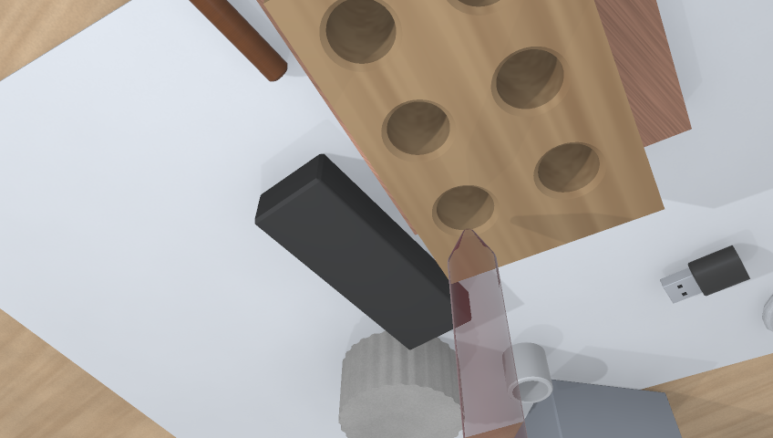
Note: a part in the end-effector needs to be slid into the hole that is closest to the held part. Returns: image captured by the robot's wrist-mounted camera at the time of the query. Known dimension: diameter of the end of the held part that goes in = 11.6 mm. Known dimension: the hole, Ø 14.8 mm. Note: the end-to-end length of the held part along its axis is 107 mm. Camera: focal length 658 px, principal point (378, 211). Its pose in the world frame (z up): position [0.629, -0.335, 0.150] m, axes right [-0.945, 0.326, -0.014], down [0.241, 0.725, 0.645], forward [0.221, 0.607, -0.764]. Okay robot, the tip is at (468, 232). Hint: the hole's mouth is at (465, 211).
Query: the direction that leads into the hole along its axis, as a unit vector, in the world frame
[0.00, 0.00, -1.00]

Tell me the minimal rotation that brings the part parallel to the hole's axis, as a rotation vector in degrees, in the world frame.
[0, 0, 0]

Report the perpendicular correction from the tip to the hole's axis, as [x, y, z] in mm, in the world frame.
[-0.1, -0.3, 0.0]

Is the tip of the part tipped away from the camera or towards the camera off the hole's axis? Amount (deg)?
0°
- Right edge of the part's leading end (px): (474, 232)
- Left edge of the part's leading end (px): (462, 233)
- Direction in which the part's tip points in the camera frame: [0.02, -0.64, 0.76]
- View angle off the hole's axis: 41°
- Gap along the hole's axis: 7.6 mm
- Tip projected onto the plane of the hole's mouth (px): (465, 212)
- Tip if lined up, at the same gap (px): (468, 231)
